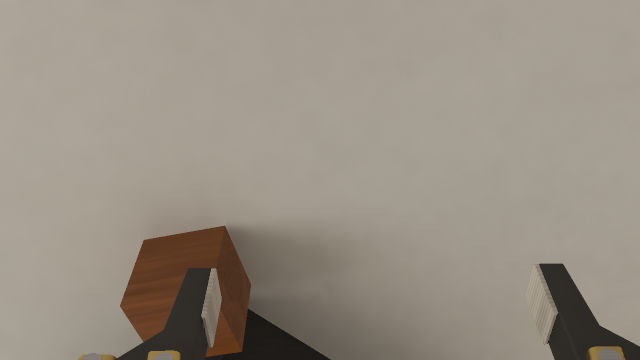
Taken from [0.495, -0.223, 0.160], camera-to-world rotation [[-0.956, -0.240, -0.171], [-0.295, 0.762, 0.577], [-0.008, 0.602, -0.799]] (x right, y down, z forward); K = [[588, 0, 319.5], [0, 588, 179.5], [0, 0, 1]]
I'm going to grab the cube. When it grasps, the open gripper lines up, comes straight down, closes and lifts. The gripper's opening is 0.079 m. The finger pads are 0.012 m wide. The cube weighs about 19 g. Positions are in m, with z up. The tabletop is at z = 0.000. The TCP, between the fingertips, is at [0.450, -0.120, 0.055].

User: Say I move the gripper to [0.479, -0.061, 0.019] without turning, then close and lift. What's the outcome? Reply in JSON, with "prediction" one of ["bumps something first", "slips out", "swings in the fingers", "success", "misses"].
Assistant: {"prediction": "success"}

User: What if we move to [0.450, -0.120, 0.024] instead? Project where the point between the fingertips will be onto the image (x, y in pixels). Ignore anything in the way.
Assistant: [366, 203]

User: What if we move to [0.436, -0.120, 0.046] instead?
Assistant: [418, 268]

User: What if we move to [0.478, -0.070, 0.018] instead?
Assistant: [240, 280]

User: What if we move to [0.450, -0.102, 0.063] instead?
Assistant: [351, 347]

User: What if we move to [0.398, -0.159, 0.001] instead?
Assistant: [568, 102]
